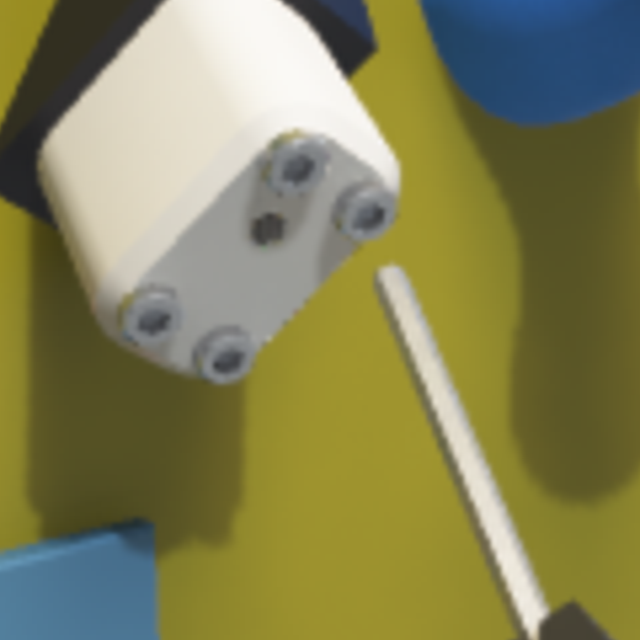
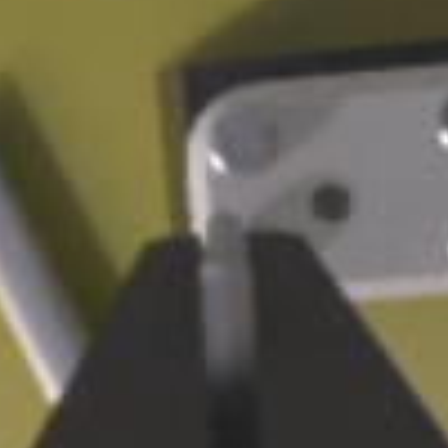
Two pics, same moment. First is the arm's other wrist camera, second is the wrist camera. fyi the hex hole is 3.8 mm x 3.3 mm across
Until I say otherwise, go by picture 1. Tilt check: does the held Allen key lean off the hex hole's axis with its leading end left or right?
Right

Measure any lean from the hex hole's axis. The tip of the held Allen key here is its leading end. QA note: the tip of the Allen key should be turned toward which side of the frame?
Left

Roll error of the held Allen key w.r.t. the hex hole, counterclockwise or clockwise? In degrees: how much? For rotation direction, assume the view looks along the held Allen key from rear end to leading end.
Can't tell exactly from this view: probably between 7° clockwise and 23° counterclockwise. A closer look or another angle would help.

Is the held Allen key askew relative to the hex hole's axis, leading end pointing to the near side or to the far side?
Near side

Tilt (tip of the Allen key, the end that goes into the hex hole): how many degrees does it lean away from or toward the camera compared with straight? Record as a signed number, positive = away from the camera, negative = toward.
-3°

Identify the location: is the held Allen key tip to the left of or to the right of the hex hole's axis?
Right

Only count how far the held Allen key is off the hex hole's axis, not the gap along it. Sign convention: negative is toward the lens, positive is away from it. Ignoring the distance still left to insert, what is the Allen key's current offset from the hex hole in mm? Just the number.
-2.9

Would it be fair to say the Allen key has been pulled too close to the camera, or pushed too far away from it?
pulled
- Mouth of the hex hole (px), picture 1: [269, 229]
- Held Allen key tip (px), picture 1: [387, 275]
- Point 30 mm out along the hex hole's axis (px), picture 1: [385, 446]
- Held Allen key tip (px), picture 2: [223, 227]
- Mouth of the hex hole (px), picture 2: [330, 204]
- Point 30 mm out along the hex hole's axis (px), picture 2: [308, 234]
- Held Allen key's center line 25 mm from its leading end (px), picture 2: [224, 252]
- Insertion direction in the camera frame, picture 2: [0.15, -0.02, 0.99]
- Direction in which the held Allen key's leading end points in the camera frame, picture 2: [0.04, 0.00, 1.00]
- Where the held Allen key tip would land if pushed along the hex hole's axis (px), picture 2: [242, 212]
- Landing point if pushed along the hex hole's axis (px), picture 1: [325, 170]

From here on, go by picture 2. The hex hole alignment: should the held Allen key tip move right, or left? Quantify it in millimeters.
Right, 7.7 mm

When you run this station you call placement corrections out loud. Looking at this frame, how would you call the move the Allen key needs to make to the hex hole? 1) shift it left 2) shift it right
2

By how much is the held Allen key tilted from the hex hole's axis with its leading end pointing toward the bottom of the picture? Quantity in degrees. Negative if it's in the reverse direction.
1
